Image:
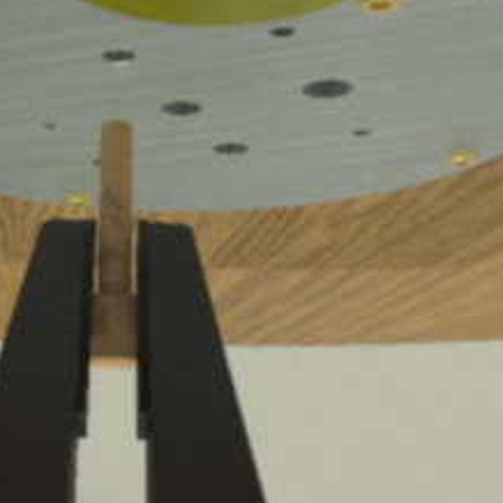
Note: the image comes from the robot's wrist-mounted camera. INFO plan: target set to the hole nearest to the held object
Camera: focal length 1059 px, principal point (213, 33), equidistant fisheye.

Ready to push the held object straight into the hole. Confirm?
Yes. It's lined up and straight, so push it straight in.
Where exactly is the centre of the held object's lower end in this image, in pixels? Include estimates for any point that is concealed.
(117, 124)
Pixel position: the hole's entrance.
(118, 57)
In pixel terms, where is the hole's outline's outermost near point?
(118, 50)
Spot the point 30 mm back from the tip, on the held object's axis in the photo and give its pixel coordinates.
(114, 363)
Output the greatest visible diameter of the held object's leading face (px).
32 px
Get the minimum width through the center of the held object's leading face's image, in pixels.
10 px
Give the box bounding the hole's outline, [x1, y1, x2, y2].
[101, 50, 135, 63]
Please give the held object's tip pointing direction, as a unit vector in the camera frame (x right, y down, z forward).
[-0.01, -0.92, 0.39]
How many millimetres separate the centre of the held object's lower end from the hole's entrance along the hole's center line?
9 mm
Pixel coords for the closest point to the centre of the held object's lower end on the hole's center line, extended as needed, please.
(117, 124)
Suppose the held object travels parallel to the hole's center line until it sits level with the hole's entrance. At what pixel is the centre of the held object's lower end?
(118, 56)
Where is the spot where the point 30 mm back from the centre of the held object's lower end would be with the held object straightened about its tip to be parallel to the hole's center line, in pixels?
(114, 363)
